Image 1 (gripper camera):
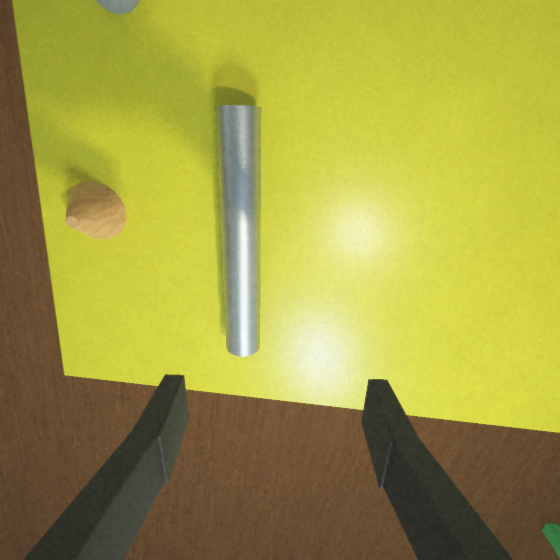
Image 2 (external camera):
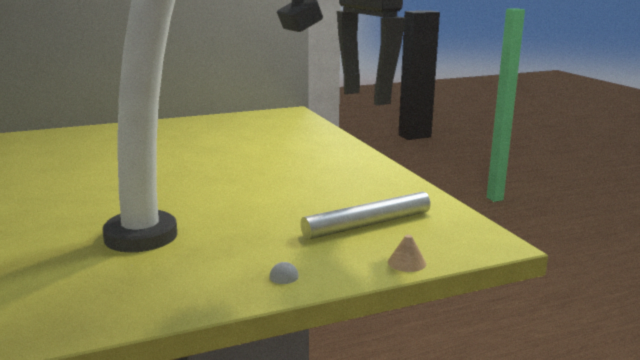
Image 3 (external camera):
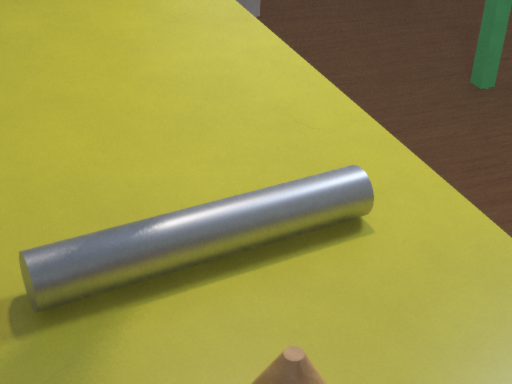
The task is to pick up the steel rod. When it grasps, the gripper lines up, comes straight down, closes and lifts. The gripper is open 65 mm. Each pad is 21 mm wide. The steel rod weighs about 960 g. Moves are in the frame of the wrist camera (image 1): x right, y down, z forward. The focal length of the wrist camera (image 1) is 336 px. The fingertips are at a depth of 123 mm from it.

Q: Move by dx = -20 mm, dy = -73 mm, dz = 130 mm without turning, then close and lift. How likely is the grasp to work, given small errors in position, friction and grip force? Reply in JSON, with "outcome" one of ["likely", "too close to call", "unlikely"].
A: {"outcome": "too close to call"}

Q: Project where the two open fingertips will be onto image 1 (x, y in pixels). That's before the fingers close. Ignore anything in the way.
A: (208, 239) and (294, 241)

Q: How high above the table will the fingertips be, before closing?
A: 15 mm
